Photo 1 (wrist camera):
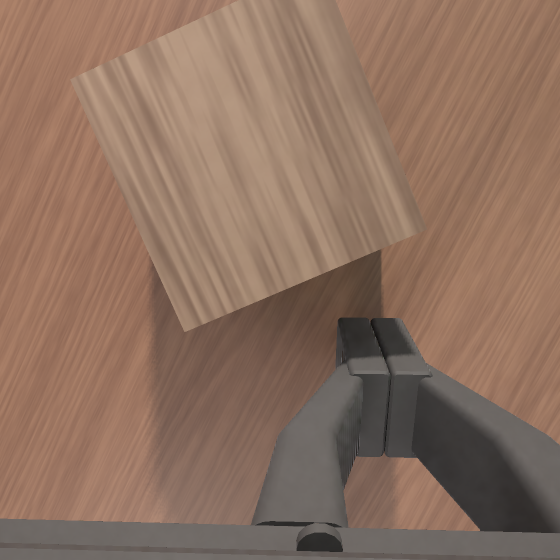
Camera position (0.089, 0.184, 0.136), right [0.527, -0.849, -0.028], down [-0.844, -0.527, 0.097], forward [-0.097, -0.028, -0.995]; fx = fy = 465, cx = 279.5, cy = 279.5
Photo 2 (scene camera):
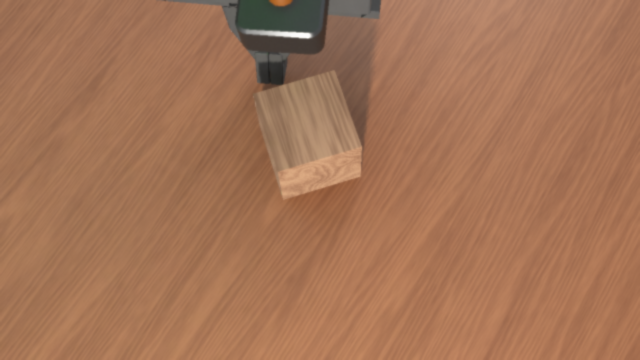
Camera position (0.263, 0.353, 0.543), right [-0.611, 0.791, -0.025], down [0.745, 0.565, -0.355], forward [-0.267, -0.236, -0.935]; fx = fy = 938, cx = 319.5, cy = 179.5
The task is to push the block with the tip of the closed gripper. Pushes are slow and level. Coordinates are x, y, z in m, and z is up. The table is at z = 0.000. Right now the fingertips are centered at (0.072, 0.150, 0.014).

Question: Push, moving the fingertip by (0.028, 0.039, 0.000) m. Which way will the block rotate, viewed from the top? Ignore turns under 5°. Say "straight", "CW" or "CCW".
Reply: CCW
